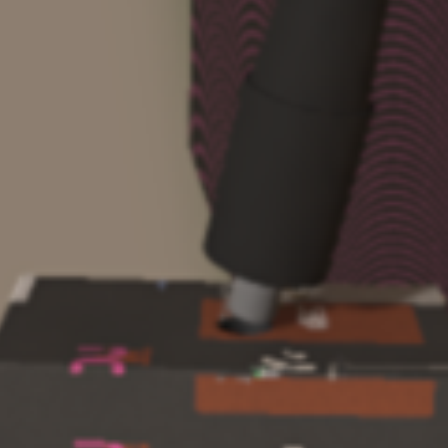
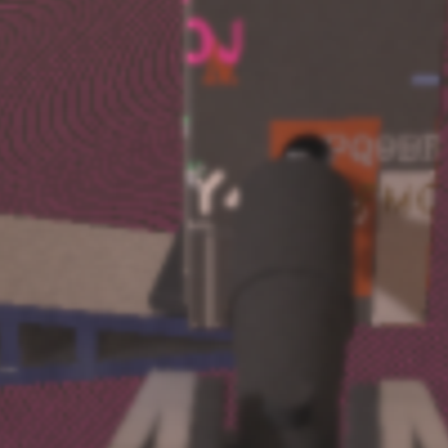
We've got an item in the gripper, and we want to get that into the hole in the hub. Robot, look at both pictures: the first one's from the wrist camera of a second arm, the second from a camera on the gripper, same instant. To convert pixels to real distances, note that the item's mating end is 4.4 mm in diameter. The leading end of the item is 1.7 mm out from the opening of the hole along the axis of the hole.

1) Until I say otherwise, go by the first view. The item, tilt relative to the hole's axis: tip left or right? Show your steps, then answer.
Tip at x=251, y=312
20 mm back along its center line: x=306, y=104
If it were straight, that would be at x=258, y=92
The difference has a component of 47.7 px right
At about 11.7 px/mm, that's 47.7 / 11.7 = 4.1 mm
Its tail end leans asin(4.1 / 20) = 12° that way, so its tip points left
So: left
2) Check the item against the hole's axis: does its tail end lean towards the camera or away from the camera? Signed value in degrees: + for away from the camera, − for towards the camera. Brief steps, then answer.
If it were straight, the item would be seen about 71° from end-on
It's seen about 65° from end-on
Its tail end leans 71 - 65 = 6° towards the camera, so its tip points away from the camera
So: -6
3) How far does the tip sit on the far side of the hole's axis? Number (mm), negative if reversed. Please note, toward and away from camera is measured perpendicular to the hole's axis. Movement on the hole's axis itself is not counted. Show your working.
The first view: tip at x=251, y=312, hole at x=244, y=325
The second view: tip at x=297, y=170, hole at x=307, y=157
Let g be the gap along the axis, d the offset away from the first view's camera, and s the offset to the right in the first view
s ≈ 0.6 mm
In the first view it looks 1.2 mm out along the axis: 0.94 g + 0.34 d = 1.2
In the second view it looks -1.2 mm across the axis (right is positive): 0.97 d - 0.24 s = -1.2
Solving: g = 1.7 mm, d = -1.1 mm
So: -1.1
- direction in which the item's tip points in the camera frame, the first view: [-0.23, 0.92, 0.32]
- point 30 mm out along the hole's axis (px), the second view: x=342, y=311
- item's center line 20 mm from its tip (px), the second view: x=292, y=307
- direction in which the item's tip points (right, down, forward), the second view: [0.02, -0.58, 0.81]
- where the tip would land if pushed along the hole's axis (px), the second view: x=296, y=162
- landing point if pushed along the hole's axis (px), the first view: x=251, y=329
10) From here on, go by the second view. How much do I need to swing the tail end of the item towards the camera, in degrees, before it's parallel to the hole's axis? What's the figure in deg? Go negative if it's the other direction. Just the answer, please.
10
